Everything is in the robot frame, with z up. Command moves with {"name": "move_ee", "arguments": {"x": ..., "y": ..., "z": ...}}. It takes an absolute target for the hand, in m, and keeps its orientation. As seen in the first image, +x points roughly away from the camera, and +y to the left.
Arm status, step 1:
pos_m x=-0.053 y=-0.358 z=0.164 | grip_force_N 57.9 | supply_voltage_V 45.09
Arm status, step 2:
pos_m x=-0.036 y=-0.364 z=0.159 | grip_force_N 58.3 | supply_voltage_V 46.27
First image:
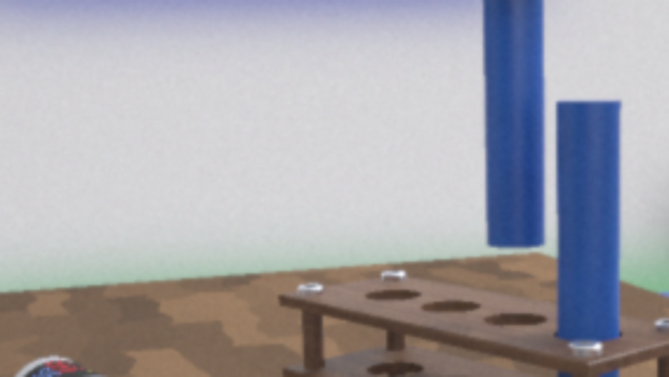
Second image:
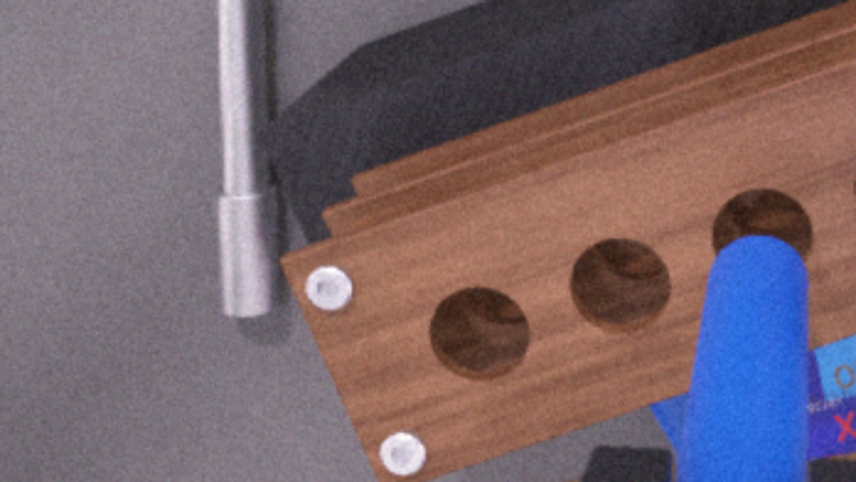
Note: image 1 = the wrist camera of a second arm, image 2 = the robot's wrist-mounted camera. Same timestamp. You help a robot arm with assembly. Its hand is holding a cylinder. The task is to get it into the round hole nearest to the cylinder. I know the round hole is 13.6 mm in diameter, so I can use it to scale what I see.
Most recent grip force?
58.3 N
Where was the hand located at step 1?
x=-0.053 y=-0.358 z=0.164
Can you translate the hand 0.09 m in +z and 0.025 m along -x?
{"name": "move_ee", "arguments": {"x": -0.061, "y": -0.364, "z": 0.249}}
